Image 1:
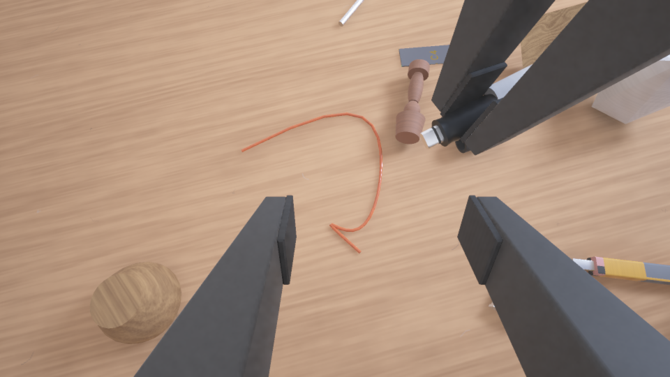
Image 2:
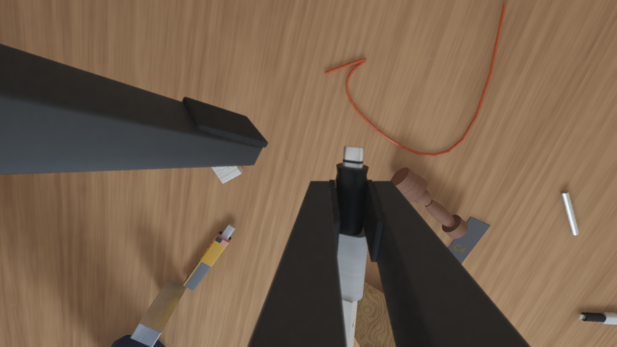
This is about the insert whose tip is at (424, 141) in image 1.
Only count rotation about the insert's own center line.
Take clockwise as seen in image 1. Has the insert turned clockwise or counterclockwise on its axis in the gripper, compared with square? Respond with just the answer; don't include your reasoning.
Clockwise
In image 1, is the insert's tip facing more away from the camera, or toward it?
Toward
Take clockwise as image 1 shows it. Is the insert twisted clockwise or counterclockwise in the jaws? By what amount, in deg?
Clockwise, 23 degrees
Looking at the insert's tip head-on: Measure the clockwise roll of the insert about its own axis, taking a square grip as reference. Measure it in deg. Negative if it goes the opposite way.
23
